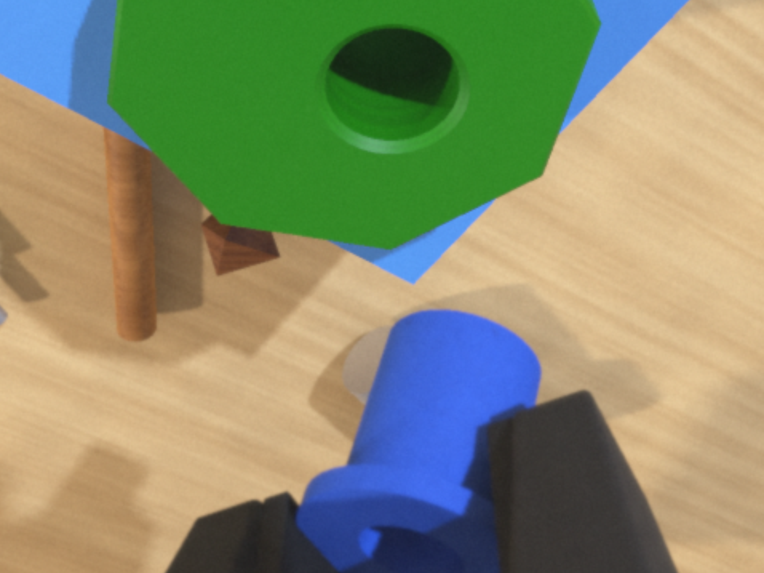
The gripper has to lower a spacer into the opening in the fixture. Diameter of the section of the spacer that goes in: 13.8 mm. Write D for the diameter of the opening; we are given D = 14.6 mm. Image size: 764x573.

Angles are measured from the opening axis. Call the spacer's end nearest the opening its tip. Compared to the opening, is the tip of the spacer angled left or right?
Right.

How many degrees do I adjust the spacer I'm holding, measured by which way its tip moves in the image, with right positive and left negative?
-18°

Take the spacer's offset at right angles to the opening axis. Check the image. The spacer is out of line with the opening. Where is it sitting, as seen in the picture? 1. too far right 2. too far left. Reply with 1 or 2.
1

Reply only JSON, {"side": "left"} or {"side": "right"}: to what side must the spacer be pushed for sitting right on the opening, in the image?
{"side": "left"}

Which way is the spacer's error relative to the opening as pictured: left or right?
Right

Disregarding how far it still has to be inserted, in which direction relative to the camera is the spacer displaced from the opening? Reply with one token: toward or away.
away

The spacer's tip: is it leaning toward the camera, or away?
toward

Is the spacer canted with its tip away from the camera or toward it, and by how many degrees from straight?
Tip toward the camera, 8°
